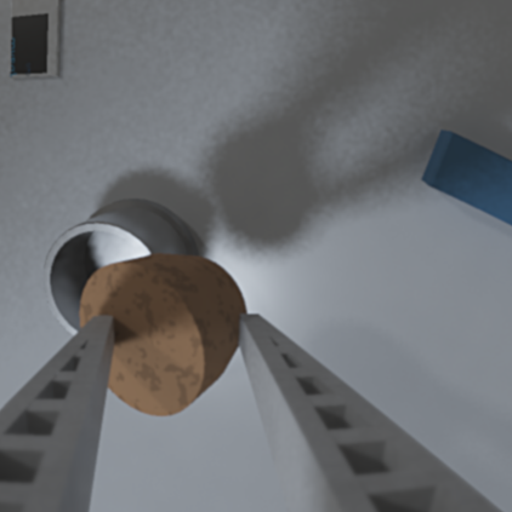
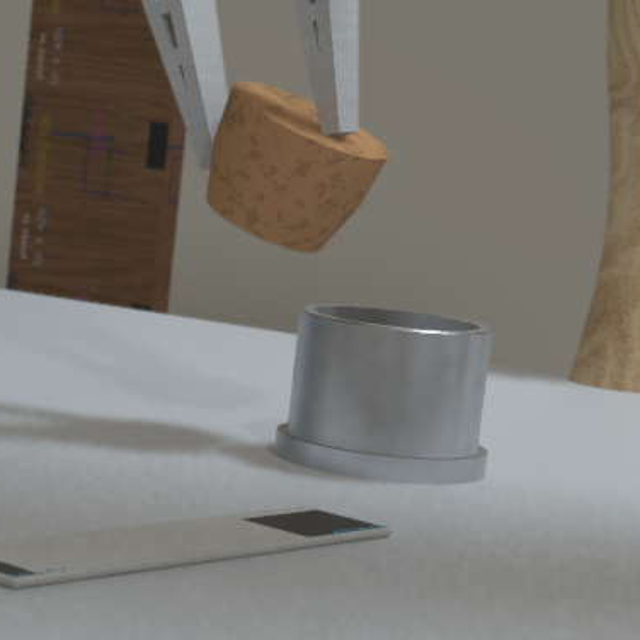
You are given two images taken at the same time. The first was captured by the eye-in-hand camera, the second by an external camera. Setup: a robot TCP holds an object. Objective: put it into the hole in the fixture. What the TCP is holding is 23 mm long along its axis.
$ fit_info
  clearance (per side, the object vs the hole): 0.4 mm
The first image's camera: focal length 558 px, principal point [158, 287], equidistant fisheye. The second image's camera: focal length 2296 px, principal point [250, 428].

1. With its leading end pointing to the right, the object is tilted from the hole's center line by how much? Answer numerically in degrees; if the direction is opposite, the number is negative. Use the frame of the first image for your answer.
+21
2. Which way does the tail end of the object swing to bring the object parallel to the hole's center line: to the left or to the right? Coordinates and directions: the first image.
Right
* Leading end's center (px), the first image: [201, 308]
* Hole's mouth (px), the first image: [101, 288]
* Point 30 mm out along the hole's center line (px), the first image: [47, 327]
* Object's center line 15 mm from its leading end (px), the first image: [160, 329]
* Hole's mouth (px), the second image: [396, 318]
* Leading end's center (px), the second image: [263, 223]
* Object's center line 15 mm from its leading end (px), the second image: [294, 155]
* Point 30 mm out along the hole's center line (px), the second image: [414, 161]
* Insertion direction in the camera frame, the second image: [-0.11, 0.98, 0.15]
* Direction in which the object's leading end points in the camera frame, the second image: [-0.40, 0.86, 0.32]
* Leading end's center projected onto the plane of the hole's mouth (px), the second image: [256, 294]
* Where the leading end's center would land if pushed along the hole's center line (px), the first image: [215, 289]
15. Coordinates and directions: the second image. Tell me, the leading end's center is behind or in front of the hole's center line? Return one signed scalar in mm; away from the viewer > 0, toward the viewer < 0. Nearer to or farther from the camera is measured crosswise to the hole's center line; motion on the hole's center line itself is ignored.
+16
